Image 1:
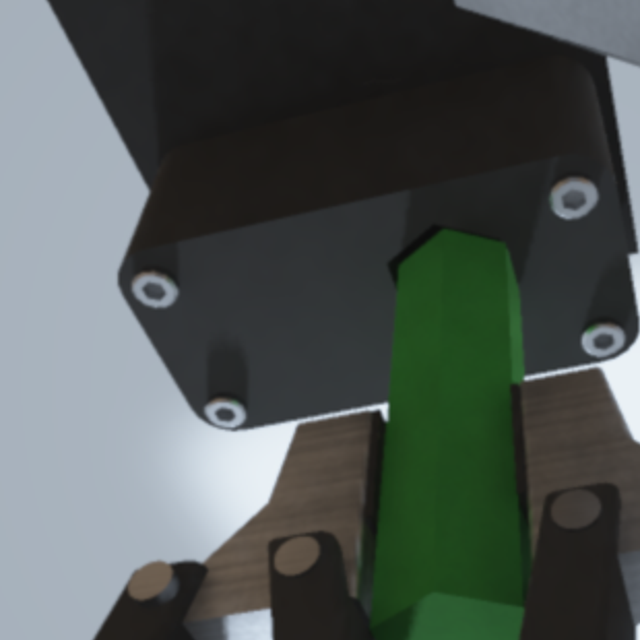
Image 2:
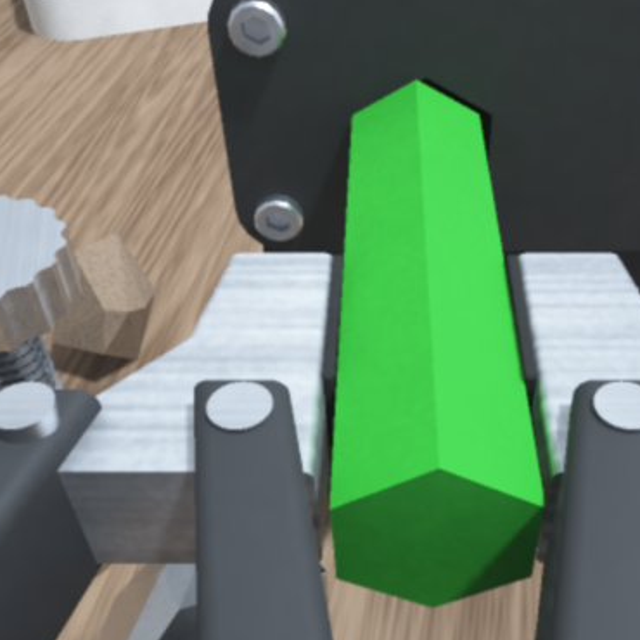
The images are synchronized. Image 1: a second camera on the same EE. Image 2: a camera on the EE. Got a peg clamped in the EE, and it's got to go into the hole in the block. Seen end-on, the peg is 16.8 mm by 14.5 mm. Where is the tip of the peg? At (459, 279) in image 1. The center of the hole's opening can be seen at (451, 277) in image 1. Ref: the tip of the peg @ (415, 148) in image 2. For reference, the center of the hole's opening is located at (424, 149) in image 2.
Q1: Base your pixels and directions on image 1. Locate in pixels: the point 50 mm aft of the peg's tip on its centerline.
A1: (457, 586)
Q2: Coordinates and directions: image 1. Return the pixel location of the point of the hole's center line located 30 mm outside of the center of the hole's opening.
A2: (451, 438)
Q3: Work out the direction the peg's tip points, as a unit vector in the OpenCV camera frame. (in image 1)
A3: [0.01, -0.68, 0.73]
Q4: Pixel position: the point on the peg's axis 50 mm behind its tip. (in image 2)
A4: (432, 474)
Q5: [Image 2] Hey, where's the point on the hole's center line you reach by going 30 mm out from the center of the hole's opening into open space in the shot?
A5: (431, 309)
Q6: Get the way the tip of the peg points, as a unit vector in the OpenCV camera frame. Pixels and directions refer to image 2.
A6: [-0.01, -0.69, 0.72]
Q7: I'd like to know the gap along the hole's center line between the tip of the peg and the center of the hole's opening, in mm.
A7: 0.2 mm
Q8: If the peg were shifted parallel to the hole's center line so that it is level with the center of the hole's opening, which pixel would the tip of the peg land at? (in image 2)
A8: (415, 147)
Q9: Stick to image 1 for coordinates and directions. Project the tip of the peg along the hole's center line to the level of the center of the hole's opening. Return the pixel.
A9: (459, 278)
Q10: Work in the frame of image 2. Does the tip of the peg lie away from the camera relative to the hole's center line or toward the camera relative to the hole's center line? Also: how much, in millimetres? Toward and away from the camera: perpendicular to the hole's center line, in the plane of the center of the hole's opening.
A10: toward, 0.4 mm
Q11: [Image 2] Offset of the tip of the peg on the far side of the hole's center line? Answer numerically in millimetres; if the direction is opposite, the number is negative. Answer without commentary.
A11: -0.4
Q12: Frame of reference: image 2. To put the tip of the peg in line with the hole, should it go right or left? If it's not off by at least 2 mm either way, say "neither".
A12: neither
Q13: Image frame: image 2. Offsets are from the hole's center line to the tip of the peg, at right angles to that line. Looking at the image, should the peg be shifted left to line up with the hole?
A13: No
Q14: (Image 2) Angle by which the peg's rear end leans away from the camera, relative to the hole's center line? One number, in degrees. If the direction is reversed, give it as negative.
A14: 0
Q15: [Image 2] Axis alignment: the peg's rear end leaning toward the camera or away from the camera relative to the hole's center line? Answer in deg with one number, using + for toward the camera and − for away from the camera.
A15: 0
